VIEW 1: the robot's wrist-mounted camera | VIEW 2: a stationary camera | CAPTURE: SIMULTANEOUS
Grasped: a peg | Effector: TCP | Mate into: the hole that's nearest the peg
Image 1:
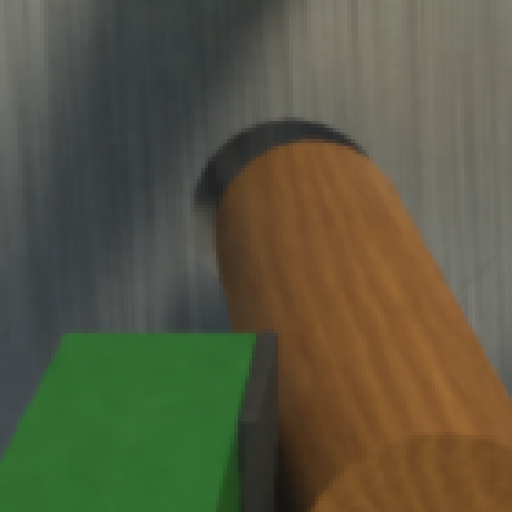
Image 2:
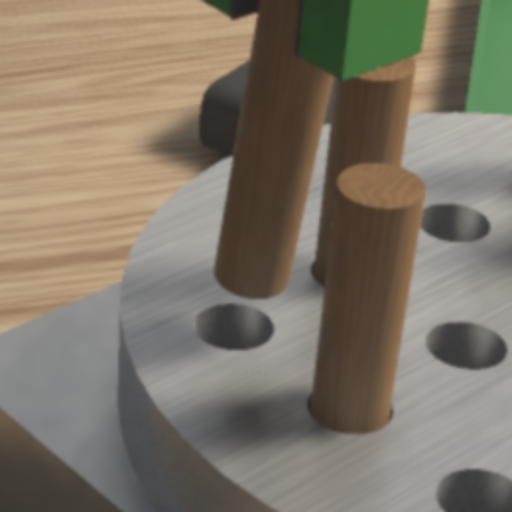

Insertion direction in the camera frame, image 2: [-0.02, 0.78, 0.63]
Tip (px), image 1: (310, 235)

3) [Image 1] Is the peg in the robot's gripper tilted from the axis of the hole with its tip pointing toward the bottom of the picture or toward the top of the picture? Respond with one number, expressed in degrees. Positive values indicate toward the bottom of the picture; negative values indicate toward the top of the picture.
-0.9

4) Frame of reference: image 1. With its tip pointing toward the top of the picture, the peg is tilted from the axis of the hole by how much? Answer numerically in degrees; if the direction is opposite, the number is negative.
0.9
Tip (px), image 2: (251, 274)
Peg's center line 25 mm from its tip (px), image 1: (348, 334)
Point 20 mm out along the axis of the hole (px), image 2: (241, 232)
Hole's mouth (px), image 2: (233, 326)
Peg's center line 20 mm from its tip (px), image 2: (269, 183)
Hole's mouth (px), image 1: (291, 215)
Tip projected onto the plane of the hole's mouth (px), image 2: (246, 329)
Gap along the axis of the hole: 12.0 mm

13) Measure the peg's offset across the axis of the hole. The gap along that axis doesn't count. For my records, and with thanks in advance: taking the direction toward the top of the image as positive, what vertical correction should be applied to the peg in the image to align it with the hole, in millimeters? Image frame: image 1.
-1.3 mm

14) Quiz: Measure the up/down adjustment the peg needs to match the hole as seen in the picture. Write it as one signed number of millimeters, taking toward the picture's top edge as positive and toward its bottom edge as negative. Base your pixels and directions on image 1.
-1.3 mm

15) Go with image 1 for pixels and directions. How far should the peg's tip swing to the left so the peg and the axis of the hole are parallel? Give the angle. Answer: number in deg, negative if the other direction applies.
-7.6

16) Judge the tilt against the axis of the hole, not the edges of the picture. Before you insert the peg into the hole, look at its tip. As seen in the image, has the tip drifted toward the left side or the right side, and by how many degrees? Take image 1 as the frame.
The left side, 7.6 degrees
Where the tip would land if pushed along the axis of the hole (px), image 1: (317, 198)

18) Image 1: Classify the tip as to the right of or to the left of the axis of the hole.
Right

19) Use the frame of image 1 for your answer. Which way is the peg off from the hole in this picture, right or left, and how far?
Right, 2.0 mm
